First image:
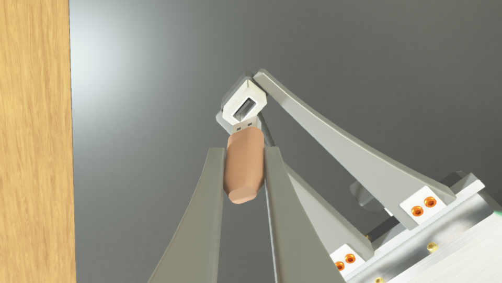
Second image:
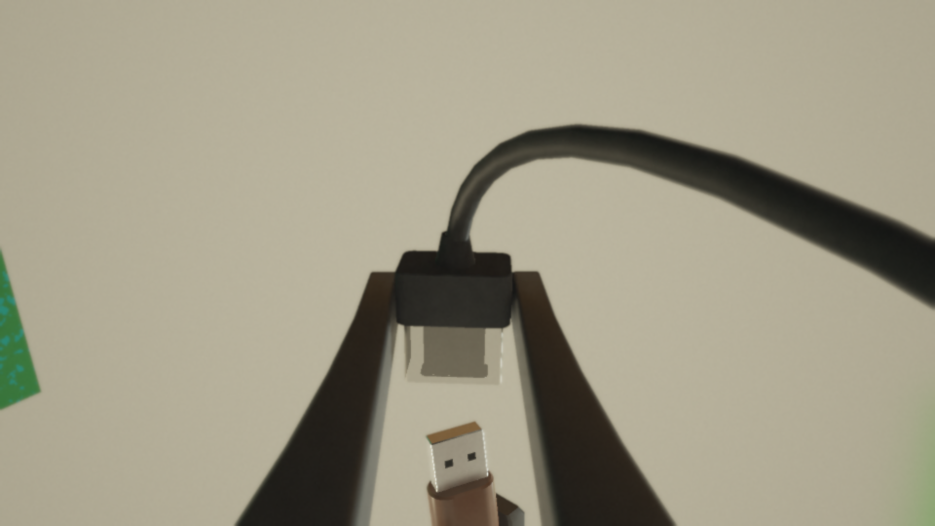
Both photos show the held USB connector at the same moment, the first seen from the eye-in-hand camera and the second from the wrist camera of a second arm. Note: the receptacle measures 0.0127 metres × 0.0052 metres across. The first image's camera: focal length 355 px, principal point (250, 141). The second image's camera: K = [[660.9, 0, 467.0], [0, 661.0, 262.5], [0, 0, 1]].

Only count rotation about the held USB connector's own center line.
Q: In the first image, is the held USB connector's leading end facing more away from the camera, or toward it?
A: away

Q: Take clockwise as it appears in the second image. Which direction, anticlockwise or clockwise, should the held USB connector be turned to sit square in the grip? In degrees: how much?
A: anticlockwise, 26°
